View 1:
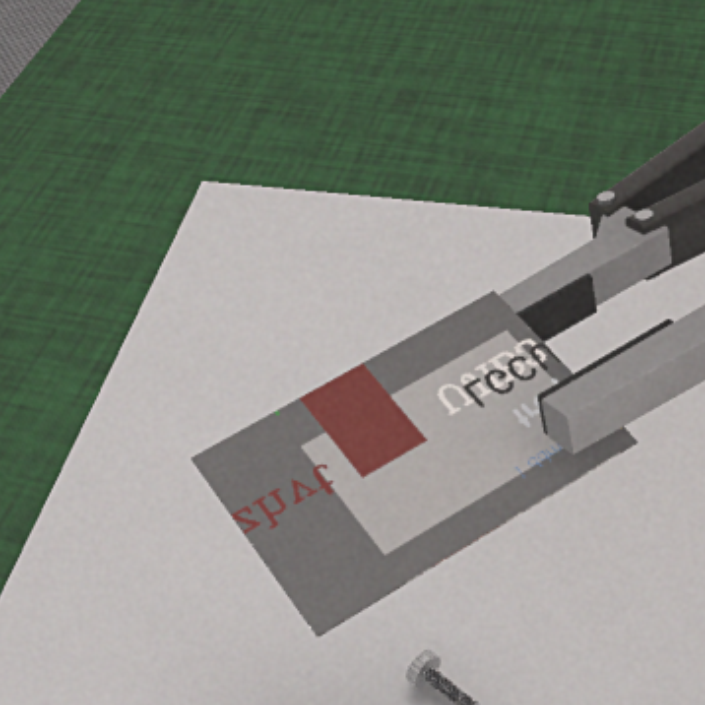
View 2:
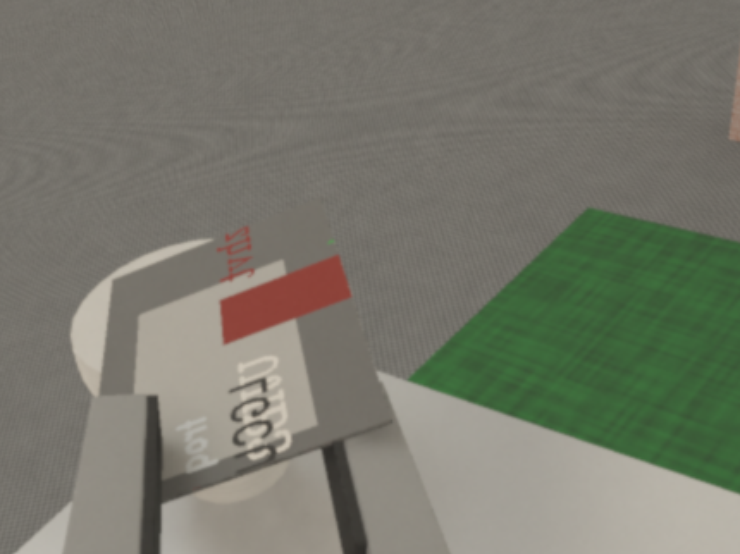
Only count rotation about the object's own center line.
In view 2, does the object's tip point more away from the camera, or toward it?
Away
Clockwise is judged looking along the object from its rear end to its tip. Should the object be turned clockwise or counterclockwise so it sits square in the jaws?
Clockwise
